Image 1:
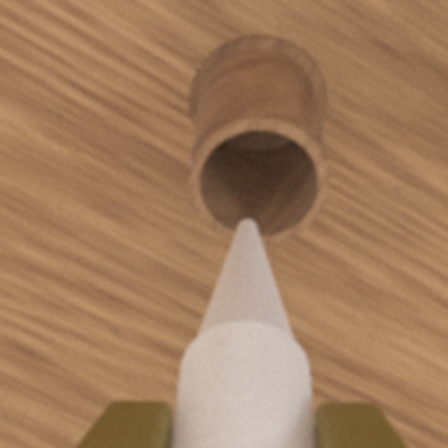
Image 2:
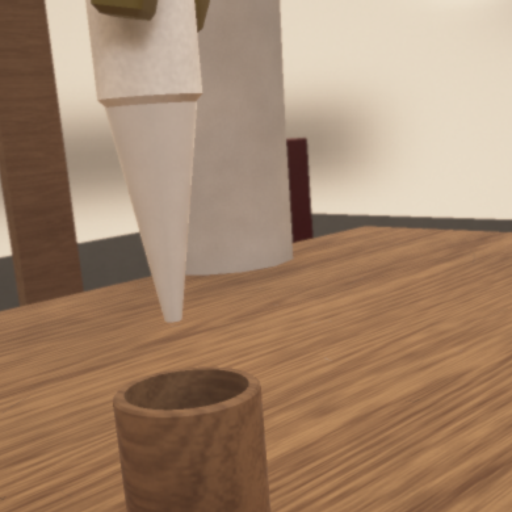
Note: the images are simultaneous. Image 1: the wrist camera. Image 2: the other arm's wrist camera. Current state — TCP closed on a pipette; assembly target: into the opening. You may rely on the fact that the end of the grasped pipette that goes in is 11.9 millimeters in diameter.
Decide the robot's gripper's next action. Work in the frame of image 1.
It's lined up and straight, so push it straight in.
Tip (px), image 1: (247, 227)
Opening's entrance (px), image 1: (259, 184)
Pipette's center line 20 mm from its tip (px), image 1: (245, 317)
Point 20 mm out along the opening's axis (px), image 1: (259, 261)
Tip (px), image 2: (173, 320)
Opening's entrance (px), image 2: (186, 388)
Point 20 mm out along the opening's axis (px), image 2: (172, 245)
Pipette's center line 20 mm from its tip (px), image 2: (158, 173)
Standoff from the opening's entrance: 9 mm
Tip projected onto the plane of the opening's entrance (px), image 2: (180, 384)
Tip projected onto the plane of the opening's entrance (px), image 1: (247, 193)
